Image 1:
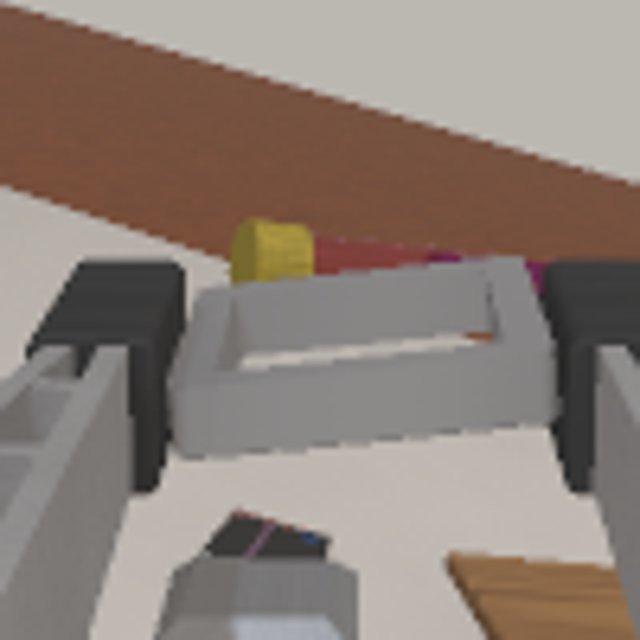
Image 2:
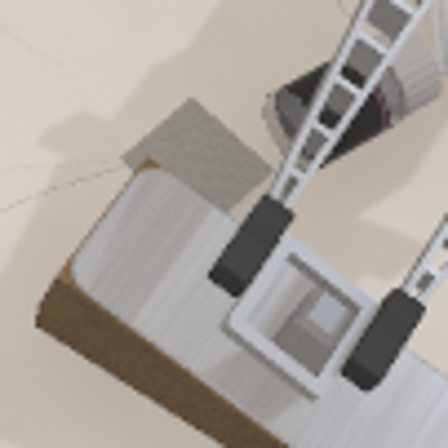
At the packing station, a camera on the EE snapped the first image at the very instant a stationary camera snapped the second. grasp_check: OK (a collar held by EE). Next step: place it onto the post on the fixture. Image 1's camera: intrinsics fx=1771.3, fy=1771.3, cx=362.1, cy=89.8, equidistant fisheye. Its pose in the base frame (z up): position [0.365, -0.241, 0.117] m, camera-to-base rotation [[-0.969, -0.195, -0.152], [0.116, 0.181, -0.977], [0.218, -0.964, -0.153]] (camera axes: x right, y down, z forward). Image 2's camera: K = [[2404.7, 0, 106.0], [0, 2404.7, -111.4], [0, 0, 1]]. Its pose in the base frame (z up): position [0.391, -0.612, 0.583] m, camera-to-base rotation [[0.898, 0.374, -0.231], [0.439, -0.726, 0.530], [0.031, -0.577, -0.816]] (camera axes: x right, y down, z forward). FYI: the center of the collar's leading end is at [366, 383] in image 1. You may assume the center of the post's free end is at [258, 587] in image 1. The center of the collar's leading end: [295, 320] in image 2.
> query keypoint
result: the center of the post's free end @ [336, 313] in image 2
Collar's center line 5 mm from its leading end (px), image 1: [359, 322]
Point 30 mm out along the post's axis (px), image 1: [252, 188]
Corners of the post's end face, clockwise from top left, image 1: [195, 557], [332, 559], [327, 619], [179, 616]
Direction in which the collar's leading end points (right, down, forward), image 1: [0.11, 0.98, 0.15]
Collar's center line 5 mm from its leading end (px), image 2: [303, 315]
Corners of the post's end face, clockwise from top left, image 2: [329, 283], [365, 310], [343, 343], [307, 317]
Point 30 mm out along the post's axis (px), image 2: [375, 272]
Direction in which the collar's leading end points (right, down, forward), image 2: [-0.30, 0.40, 0.87]
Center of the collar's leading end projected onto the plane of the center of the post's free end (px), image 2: [281, 335]
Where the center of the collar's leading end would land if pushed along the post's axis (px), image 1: [366, 521]

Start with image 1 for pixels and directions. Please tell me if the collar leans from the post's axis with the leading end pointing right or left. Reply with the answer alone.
Right

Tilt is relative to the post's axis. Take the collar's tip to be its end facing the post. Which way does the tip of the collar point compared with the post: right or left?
Right

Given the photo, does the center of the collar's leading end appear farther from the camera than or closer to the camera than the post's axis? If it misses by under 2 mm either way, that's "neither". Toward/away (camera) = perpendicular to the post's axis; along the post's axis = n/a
Farther

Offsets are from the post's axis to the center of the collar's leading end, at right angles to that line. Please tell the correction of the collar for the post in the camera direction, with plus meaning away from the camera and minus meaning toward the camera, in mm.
-12.6 mm

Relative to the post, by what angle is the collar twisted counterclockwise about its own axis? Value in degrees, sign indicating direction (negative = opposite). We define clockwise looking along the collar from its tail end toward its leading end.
1
